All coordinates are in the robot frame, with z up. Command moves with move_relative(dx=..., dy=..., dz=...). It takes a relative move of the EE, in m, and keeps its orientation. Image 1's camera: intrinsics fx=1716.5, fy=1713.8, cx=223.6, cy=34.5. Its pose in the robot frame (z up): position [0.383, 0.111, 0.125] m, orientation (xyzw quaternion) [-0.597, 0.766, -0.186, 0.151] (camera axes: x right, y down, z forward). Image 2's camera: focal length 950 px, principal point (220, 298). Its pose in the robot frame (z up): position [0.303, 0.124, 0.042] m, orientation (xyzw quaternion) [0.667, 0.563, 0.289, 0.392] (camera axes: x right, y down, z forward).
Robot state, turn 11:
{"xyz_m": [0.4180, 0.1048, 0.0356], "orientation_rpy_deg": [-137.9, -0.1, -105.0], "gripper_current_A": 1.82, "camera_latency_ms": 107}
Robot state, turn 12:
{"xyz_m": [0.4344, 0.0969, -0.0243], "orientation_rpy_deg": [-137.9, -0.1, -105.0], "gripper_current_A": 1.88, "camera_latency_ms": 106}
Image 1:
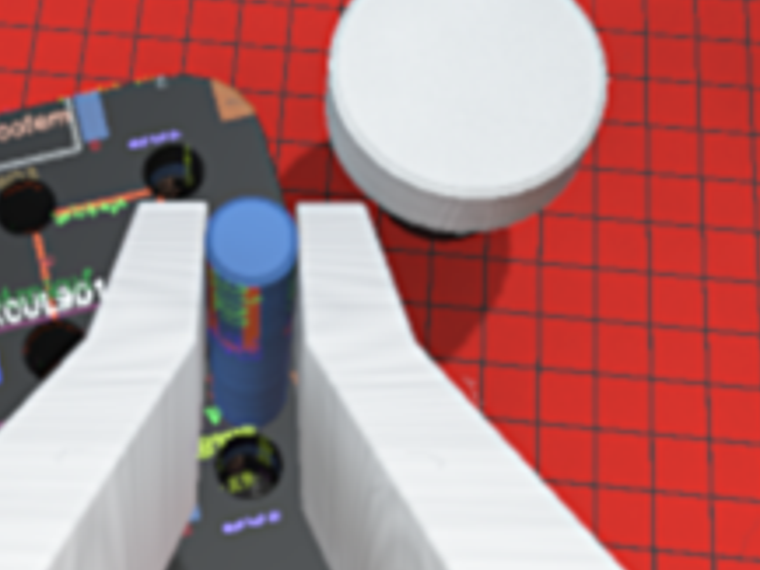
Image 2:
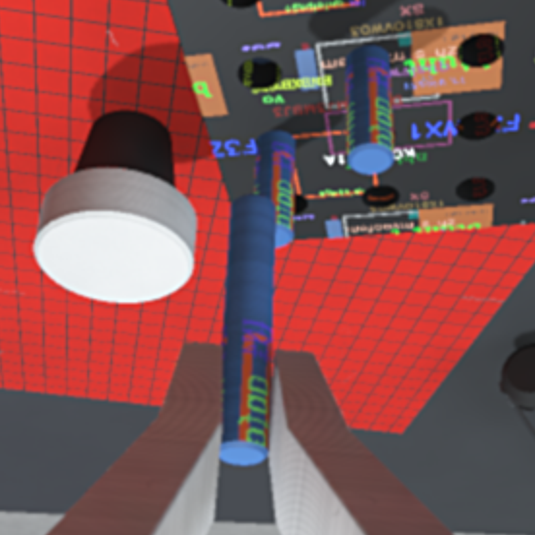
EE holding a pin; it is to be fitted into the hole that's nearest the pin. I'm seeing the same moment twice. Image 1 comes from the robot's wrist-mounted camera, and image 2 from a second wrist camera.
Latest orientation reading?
[-137.9, -0.1, -105.0]
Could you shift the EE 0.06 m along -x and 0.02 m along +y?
move_relative(dx=-0.0600, dy=0.0200, dz=0.0000)
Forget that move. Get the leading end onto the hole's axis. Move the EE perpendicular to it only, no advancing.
move_relative(dx=-0.0001, dy=0.0000, dz=0.0000)
